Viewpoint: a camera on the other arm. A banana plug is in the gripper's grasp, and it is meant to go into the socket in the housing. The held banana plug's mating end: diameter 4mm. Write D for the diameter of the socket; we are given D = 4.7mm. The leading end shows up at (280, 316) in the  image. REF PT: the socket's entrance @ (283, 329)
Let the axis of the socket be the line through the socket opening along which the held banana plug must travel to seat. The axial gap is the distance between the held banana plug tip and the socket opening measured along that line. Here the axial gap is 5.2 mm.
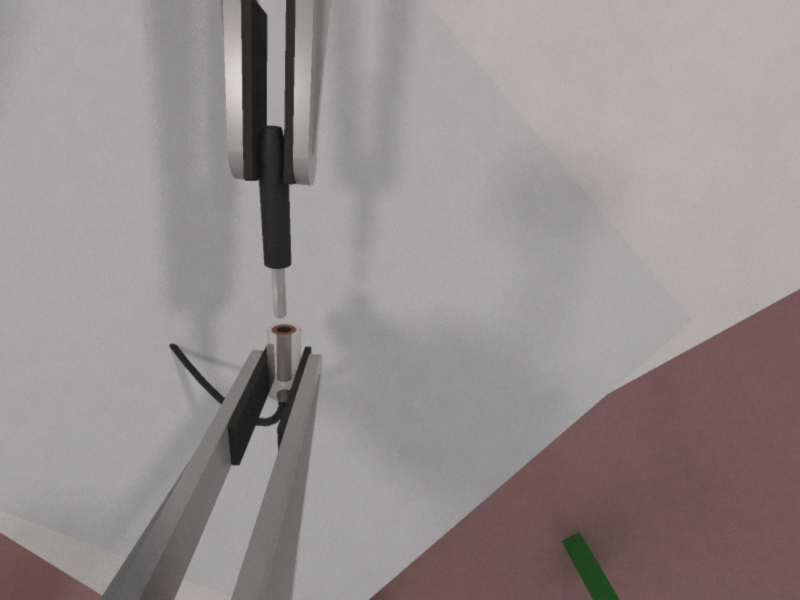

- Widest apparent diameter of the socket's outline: 15 px
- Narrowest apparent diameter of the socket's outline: 6 px
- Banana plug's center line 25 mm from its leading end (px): (276, 241)
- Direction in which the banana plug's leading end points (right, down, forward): [-0.09, 0.87, 0.48]
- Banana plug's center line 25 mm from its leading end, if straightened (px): (279, 237)
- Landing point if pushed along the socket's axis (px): (280, 330)

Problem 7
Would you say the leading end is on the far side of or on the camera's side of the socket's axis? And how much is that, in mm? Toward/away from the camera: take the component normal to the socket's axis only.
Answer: 0.8 mm to the camera's side

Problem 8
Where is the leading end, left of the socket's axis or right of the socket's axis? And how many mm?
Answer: 1.1 mm left

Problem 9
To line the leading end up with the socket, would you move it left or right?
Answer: Right

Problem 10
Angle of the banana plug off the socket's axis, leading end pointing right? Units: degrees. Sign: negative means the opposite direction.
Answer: 2

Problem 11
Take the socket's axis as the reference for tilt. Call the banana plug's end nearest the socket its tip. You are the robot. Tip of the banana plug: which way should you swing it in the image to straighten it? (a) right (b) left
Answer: b

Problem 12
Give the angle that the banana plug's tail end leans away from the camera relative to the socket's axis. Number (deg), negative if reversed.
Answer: -7
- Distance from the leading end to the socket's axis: 1.4 mm
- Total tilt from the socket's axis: 7°
